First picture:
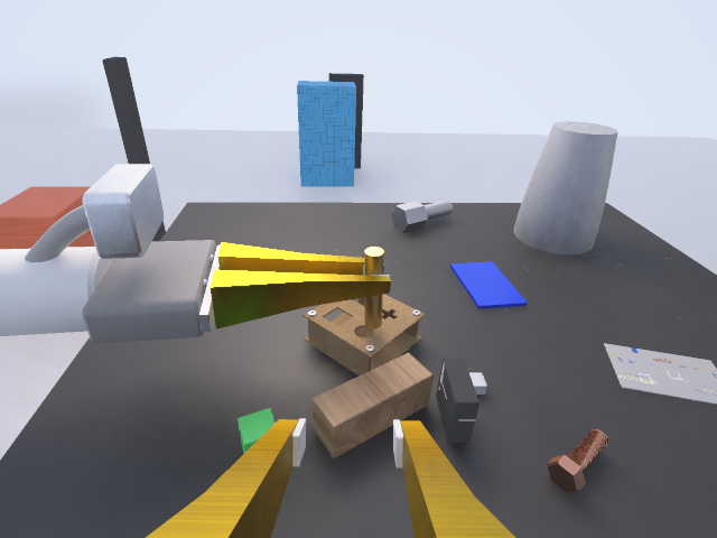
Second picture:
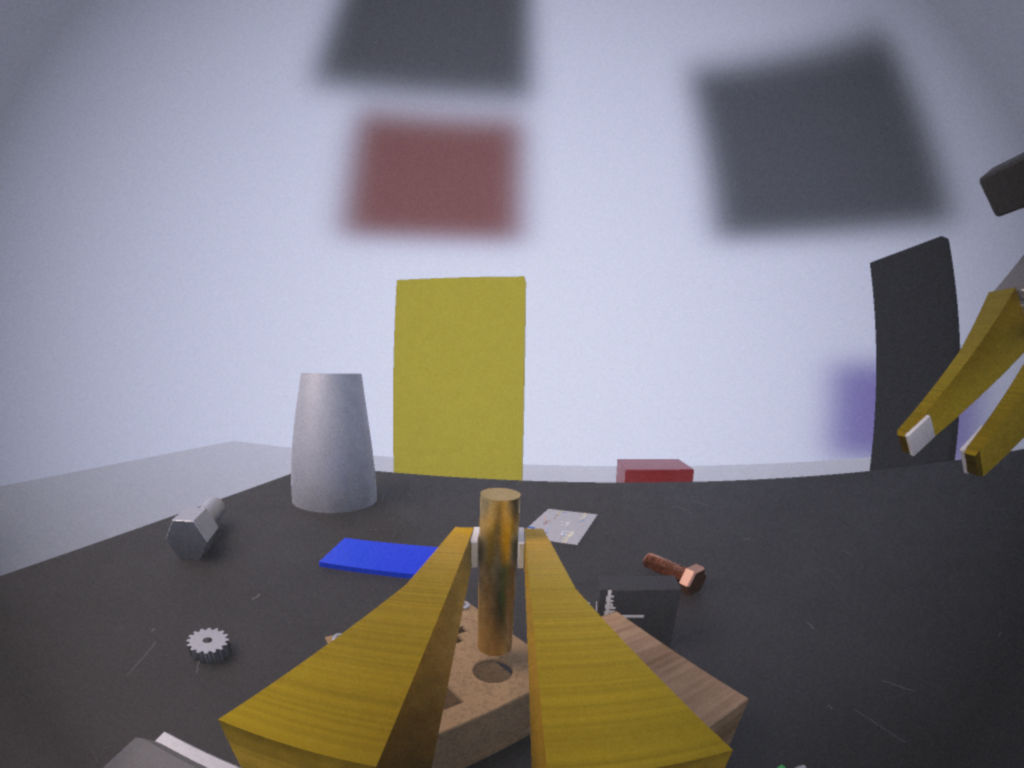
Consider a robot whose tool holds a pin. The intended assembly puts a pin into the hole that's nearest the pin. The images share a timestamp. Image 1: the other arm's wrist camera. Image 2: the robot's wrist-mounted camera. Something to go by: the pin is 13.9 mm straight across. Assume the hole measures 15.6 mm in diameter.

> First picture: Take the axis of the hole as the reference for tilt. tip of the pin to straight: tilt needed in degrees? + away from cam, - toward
-2°

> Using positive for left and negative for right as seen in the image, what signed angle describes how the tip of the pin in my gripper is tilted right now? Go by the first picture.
-2°

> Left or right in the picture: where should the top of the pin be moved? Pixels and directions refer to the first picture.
Right

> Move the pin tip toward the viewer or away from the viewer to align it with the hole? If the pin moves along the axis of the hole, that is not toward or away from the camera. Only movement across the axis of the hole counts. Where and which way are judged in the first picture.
Toward

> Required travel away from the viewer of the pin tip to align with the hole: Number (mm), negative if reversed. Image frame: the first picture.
-1.4
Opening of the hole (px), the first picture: (364, 331)
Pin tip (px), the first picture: (373, 323)
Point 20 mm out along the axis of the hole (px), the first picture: (364, 311)
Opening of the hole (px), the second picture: (493, 670)
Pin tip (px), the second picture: (494, 645)
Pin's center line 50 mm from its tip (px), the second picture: (498, 538)
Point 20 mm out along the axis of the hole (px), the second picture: (493, 631)
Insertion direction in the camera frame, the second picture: [-0.02, 1.00, 0.02]
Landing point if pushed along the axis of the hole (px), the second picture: (494, 659)
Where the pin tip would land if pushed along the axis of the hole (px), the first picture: (372, 330)

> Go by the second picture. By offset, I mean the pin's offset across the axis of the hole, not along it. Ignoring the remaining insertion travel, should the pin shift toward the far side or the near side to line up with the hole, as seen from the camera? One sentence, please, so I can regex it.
It should shift toward the near side.
